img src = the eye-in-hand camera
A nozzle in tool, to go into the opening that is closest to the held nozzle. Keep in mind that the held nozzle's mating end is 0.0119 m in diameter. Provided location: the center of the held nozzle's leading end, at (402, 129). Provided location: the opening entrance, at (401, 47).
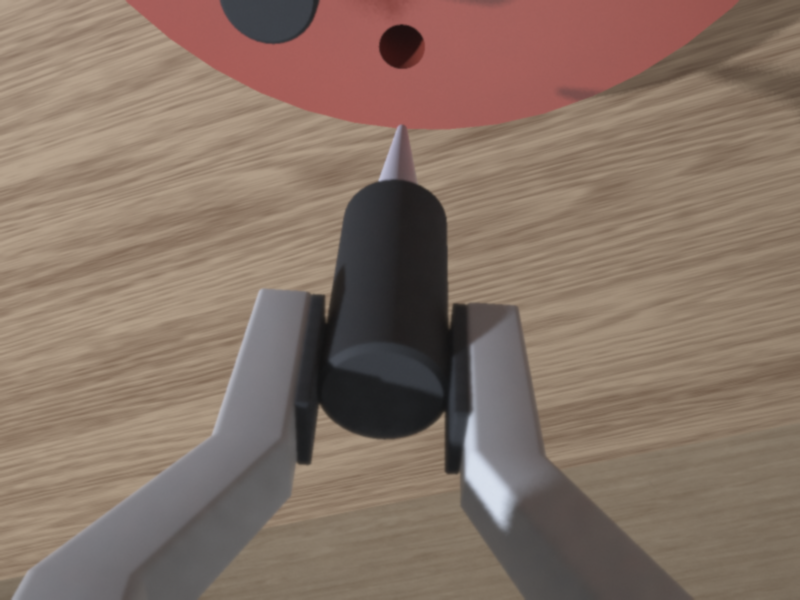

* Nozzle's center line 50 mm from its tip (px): (393, 248)
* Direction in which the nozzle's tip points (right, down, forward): [0.04, -0.61, 0.79]
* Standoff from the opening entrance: 41.5 mm
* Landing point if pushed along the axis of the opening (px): (406, 60)

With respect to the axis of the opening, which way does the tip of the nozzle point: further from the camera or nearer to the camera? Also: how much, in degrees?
0 deg

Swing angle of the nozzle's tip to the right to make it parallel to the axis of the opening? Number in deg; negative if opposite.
0

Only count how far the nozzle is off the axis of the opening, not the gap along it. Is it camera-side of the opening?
No.

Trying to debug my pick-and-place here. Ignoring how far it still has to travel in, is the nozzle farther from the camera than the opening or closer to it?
Farther
